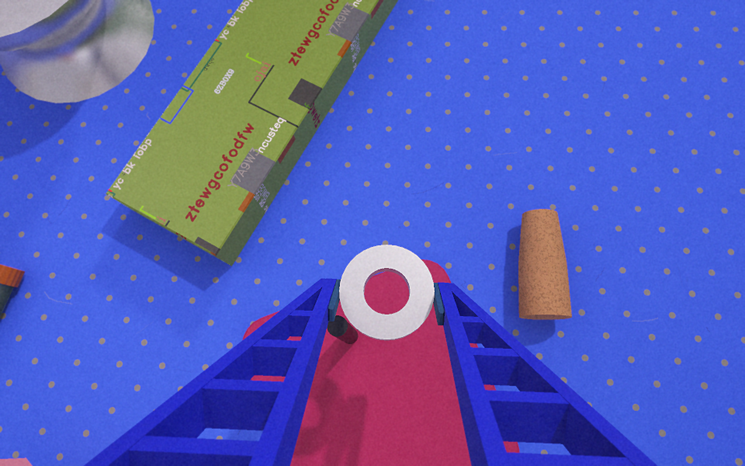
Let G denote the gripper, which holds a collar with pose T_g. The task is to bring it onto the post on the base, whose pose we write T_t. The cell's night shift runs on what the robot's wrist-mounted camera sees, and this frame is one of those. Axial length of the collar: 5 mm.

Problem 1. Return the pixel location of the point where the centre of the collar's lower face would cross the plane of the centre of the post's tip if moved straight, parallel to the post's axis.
[387, 300]
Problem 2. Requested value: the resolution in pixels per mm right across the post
3.1
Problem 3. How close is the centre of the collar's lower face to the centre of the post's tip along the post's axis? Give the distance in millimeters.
Unclear from nearly end-on: probably 2 to 20 mm. A look from the side would help.
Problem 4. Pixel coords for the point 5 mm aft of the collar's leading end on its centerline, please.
[386, 291]
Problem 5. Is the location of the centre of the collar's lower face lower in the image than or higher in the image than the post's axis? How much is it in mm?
higher, 8.3 mm
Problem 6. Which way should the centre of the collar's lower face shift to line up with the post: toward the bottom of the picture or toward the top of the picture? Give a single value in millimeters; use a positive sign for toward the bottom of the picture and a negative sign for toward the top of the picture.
+8.3
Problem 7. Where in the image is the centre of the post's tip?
[337, 325]
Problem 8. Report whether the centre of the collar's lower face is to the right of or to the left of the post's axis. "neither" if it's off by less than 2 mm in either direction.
right
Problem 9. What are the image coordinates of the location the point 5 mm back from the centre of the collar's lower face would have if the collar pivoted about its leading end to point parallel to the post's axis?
[386, 291]
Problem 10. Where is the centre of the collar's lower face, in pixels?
[386, 293]
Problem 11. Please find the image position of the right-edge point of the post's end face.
[347, 325]
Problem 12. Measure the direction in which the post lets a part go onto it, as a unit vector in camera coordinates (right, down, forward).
[0.04, 0.26, 0.96]
